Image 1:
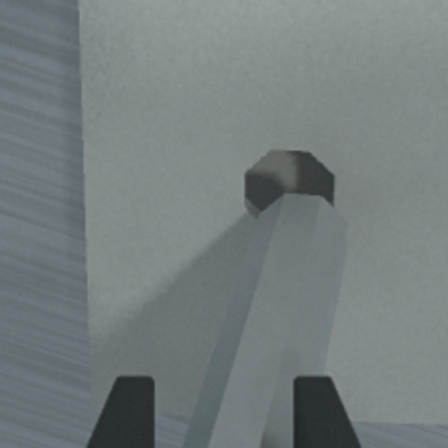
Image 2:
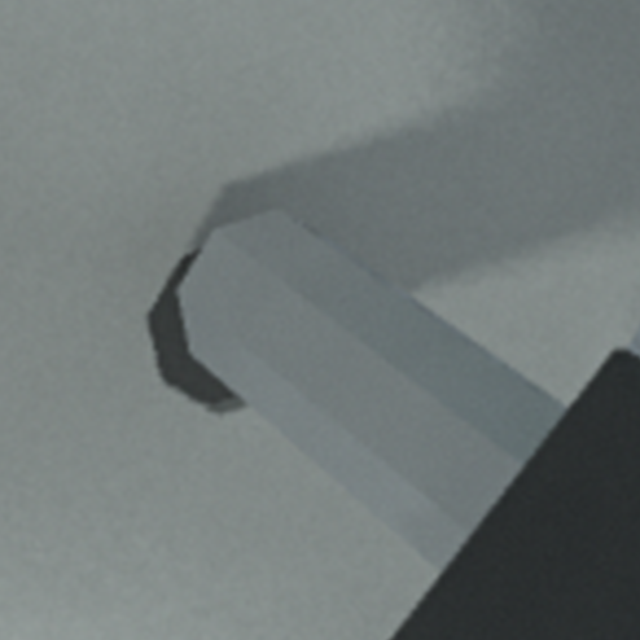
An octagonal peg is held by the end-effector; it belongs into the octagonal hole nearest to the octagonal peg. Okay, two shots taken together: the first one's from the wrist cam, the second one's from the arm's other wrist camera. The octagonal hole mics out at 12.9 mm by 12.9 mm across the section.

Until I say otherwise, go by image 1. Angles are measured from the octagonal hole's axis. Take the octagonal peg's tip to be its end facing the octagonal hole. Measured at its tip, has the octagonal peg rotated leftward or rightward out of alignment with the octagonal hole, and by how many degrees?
Rightward, 7°
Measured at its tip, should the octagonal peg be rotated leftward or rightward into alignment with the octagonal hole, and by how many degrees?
Leftward, 7°
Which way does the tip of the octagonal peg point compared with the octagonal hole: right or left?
Right
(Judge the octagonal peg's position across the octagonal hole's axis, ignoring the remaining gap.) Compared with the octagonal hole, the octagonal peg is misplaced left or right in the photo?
Right
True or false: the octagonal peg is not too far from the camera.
False
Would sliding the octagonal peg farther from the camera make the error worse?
Yes
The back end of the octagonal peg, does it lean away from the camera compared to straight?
No
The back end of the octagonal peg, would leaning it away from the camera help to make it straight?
Yes
